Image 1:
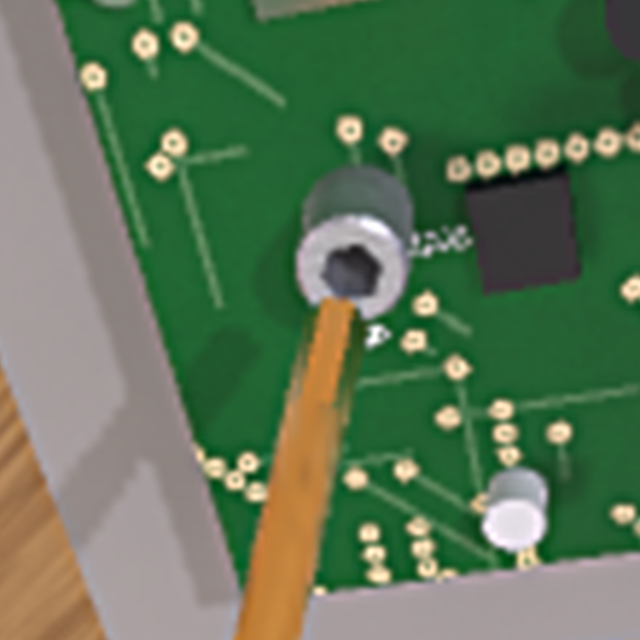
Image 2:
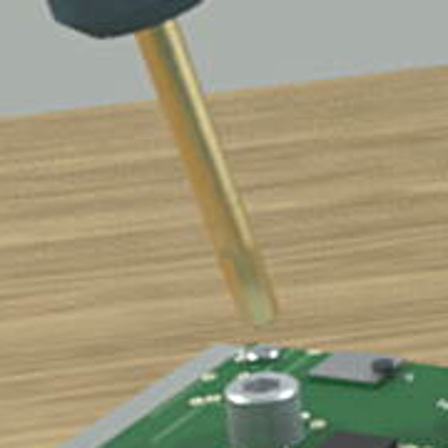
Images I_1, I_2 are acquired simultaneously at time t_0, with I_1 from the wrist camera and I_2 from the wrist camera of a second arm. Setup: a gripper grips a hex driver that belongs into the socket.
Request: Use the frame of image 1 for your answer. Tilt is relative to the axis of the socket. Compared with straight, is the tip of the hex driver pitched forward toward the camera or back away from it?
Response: The tip is pitched forward toward the camera.
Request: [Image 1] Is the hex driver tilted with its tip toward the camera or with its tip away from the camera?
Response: It's tilted 13° with its tip toward the camera.
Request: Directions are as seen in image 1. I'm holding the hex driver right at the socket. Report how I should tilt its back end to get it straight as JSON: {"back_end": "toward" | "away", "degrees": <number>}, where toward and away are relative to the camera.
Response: {"back_end": "toward", "degrees": 13}
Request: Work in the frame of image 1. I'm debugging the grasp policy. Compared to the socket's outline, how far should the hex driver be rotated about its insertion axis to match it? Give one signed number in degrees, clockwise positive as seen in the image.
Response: -17°
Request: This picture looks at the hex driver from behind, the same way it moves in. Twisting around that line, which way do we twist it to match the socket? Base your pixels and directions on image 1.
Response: Counterclockwise.
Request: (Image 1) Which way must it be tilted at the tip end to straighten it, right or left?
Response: left
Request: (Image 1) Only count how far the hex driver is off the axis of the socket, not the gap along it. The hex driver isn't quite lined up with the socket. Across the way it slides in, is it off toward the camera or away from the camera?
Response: toward
